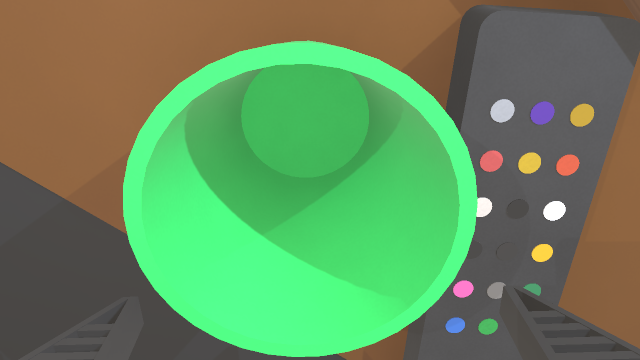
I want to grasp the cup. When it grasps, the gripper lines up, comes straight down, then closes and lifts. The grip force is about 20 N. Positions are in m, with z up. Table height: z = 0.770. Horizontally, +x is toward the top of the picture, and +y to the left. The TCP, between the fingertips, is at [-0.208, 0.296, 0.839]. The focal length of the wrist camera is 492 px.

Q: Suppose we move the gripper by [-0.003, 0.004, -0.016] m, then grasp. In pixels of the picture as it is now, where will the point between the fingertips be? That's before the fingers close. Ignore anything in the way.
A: [303, 275]

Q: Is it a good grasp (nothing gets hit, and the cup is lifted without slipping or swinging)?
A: No

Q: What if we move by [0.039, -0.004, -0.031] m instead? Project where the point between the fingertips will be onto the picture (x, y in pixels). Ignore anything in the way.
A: [337, 97]

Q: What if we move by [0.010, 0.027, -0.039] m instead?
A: [225, 192]

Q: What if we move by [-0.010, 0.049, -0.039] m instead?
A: [159, 252]
